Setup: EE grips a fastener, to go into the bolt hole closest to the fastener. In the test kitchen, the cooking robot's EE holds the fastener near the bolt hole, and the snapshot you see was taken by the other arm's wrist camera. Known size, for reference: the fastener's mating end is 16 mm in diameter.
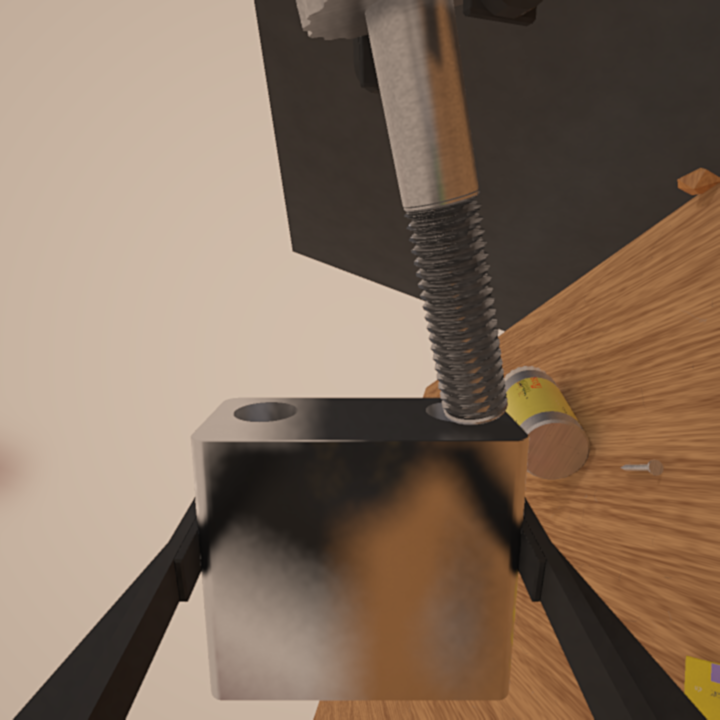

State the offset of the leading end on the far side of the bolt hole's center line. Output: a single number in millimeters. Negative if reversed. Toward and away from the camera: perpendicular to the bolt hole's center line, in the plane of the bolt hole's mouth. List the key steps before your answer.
Leading end at x=475, y=408, bolt hole at x=457, y=411
Gap along the axis ≈ 4.3 mm
Pushed straight in, it lands at x=474, y=425
Its miss has a component of 12.2 px towards the camera
Scale that way ≈ 1.25 px/mm
Offset = 12.2 / 1.25 = 9.8 mm
Answer: -9.8
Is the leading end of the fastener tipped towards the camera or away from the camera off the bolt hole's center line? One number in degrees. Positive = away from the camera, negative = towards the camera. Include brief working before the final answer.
If it were straight, the fastener would be seen about 73° from end-on
It's seen about 59° from end-on
Its back end leans 73 - 59 = 14° towards the camera, so its leading end points away from the camera
Answer: 14
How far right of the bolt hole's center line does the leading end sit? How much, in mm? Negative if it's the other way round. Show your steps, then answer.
Leading end at x=475, y=408, bolt hole at x=457, y=411
Gap along the axis ≈ 4.3 mm
Pushed straight in, it lands at x=474, y=425
Its miss has a component of 17.5 px right
Scale that way ≈ 3.97 px/mm
Offset = 17.5 / 3.97 = 4.4 mm
Answer: 4.4
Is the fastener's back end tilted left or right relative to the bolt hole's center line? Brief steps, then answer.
Leading end at x=475, y=408
50 mm back along its center line: x=440, y=200
If it were straight, that would be at x=487, y=194
The difference has a component of 44.8 px left
At about 4.77 px/mm, that's 44.8 / 4.77 = 9.4 mm
Its back end leans asin(9.4 / 50) = 11° that way, so its leading end points right
Answer: Left
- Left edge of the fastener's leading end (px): x=446, y=410
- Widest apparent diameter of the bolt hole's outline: 65 px
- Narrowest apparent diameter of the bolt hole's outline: 20 px
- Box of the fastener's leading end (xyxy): [446, 393, 505, 424]
